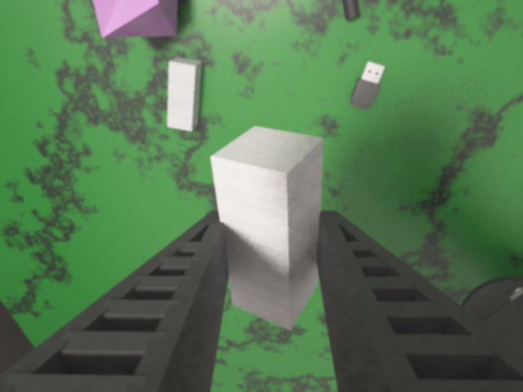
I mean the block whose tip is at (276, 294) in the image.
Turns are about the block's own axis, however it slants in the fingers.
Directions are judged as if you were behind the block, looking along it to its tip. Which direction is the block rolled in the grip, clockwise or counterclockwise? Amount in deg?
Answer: clockwise, 29°
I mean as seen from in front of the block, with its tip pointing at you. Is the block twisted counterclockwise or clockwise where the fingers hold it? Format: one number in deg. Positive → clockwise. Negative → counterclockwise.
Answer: -29
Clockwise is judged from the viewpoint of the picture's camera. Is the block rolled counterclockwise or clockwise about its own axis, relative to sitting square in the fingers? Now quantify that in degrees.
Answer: clockwise, 29°
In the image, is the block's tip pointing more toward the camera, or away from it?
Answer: away
